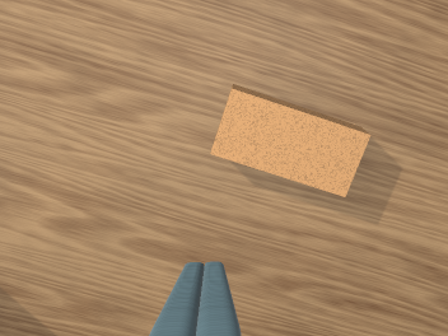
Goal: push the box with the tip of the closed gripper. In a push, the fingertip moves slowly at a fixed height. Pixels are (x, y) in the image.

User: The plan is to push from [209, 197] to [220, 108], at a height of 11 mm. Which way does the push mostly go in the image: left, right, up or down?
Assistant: up

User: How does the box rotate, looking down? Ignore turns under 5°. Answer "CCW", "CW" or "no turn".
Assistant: CW
